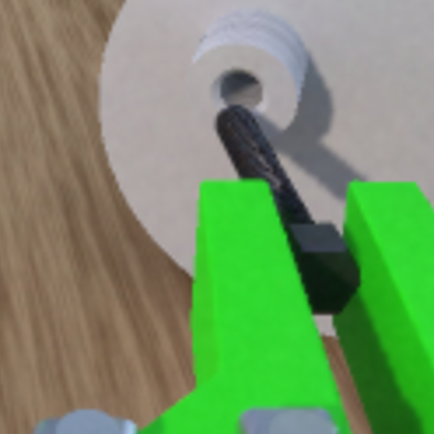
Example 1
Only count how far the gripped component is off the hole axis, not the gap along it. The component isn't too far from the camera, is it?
Yes, it is.

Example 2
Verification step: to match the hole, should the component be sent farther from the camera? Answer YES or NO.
NO

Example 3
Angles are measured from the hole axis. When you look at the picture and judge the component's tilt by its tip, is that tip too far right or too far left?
The tip is too far left.

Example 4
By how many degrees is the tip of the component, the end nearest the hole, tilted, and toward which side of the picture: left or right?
20.2° to the left

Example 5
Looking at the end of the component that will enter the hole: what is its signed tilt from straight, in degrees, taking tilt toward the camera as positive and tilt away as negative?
-10.4°

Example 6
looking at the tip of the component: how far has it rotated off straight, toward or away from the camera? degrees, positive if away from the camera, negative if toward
+10.4°
